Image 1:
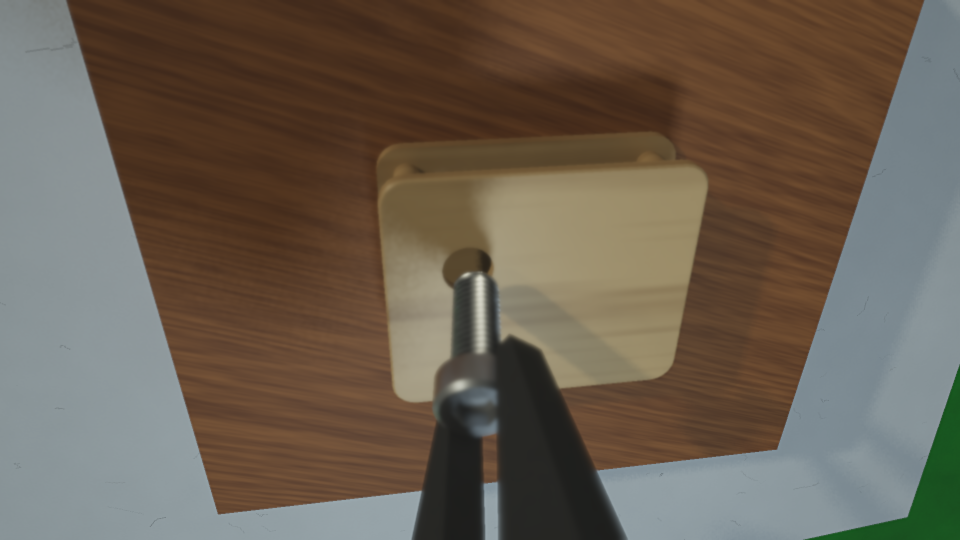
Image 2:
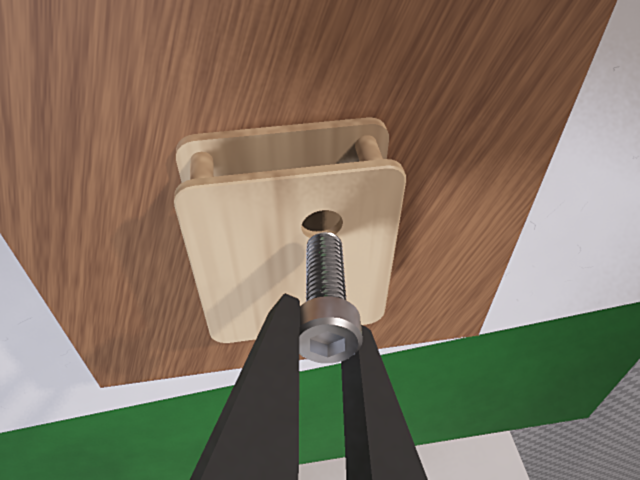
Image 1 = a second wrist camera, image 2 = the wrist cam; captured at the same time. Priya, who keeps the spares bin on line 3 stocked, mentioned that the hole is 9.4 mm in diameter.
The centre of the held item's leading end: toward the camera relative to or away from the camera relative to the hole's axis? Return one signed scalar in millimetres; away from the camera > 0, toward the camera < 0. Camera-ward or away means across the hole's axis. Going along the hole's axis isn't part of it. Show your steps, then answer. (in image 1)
Image 1: tip at [475, 287], hole at [468, 270]
Image 2: tip at [324, 245], hole at [322, 225]
Let g be the gap along the axis, d the offset away from image 1's camera, and s the offset to the right in image 1
s ≈ 0.5 mm
In image 1 it looks 3.3 mm out along the axis: 0.53 g + 0.85 d = 3.3
In image 2 it looks 4.3 mm out along the axis: 0.73 g + 0.04 d + 0.68 s = 4.3
Solving: g = 5.4 mm, d = 0.5 mm
Answer: +0.5
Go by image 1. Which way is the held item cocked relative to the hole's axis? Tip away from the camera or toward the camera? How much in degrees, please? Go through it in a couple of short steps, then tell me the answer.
Tip at [475, 287]
20 mm back along its center line: [476, 375]
If it were straight, that would be at [495, 360]
The difference has a component of 11.2 px away from the camera
At about 5.21 px/mm, that's 11.2 / 5.21 = 2.1 mm
Its back end leans asin(2.1 / 20) = 6° that way, so its tip points toward the camera
Answer: toward, 6°
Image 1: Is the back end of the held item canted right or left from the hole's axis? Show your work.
Tip at [475, 287]
20 mm back along its center line: [476, 375]
If it were straight, that would be at [495, 360]
The difference has a component of 22.8 px left
At about 6.75 px/mm, that's 22.8 / 6.75 = 3.4 mm
Its back end leans asin(3.4 / 20) = 10° that way, so its tip points right
Answer: left
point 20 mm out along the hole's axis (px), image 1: [485, 336]
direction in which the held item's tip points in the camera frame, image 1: [-0.01, -0.63, 0.78]
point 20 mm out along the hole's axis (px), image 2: [338, 297]
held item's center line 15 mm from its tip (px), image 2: [326, 295]
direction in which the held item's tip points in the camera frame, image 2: [-0.01, -0.63, 0.78]
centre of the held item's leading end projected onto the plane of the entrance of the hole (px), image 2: [320, 227]
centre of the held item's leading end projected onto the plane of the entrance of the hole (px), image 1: [471, 272]
